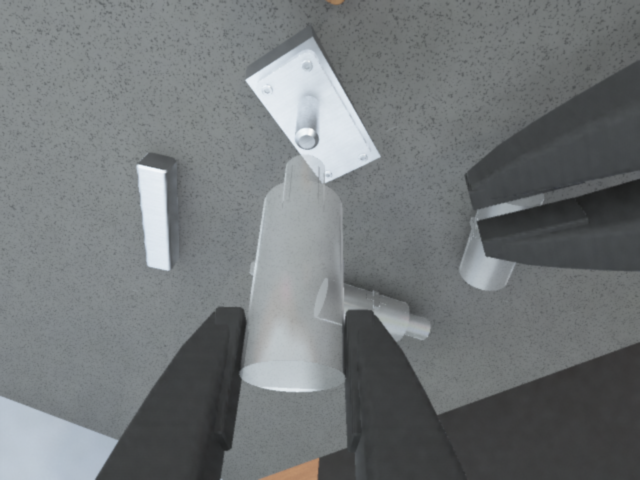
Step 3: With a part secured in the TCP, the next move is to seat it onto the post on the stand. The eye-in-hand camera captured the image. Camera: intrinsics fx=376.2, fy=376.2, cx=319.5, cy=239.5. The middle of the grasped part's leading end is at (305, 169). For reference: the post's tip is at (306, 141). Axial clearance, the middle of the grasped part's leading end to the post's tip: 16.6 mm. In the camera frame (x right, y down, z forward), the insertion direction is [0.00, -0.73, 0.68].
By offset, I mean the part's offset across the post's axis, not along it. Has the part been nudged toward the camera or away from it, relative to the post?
Away from it
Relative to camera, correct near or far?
Near
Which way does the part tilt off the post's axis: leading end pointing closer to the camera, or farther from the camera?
closer
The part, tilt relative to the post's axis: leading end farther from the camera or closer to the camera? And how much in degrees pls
closer, 7°
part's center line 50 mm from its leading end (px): (299, 265)
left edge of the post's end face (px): (298, 141)
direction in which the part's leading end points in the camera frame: [0.02, -0.81, 0.59]
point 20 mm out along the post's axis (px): (305, 167)
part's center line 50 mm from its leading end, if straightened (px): (301, 255)
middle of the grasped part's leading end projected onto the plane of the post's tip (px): (306, 147)
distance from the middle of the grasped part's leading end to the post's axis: 3.3 mm
